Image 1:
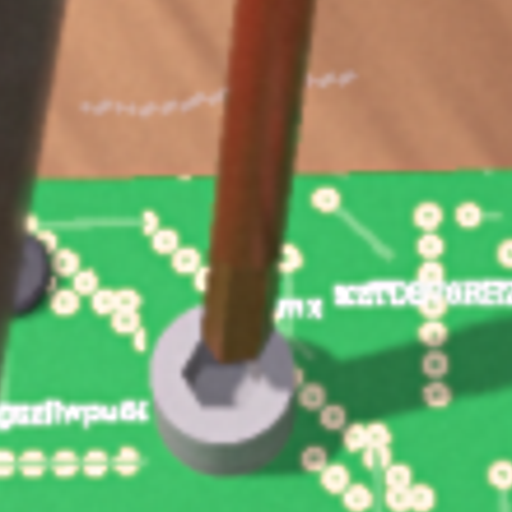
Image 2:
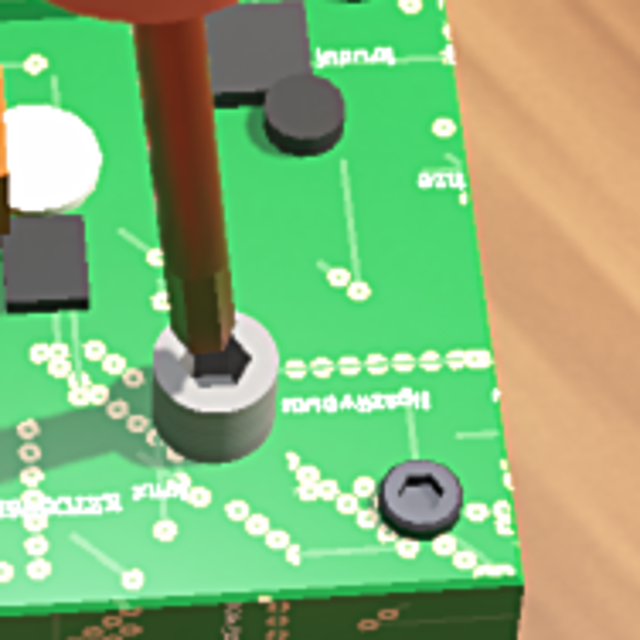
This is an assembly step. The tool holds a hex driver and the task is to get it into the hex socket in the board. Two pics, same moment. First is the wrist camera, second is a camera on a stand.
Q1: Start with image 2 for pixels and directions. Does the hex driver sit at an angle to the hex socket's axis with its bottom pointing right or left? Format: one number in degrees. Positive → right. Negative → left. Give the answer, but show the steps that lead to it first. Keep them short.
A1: Bottom at (203, 329)
30 mm back along its center line: (174, 77)
If it were straight, that would be at (215, 2)
The difference has a component of 38.3 px left
At about 19.46 px/mm, that's 38.3 / 19.46 = 2.0 mm
Its rear end leans asin(2.0 / 30) = 4° that way, so its bottom points right
Final answer: 4
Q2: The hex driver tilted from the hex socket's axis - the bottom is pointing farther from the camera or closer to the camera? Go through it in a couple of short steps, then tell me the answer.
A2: If it were straight, the hex driver would be seen about 34° from end-on
It's seen about 26° from end-on
Its rear end leans 34 - 26 = 8° closer to the camera, so its bottom points farther from the camera
Final answer: farther
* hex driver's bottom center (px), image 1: (236, 335)
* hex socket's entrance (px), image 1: (222, 372)
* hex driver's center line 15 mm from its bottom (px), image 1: (254, 183)
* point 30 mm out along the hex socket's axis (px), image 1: (205, 149)
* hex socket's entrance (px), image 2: (215, 360)
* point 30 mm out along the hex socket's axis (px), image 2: (228, 40)
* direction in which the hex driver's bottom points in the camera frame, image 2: [0.02, 0.41, 0.91]
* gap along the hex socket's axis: 3.9 mm
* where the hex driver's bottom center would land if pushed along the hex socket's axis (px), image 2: (202, 368)
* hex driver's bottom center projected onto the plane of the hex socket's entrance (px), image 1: (238, 362)
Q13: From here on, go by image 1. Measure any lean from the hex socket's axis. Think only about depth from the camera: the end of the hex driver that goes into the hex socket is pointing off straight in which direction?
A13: Toward the camera
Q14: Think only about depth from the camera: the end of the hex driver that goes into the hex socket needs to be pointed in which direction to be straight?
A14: Away from the camera
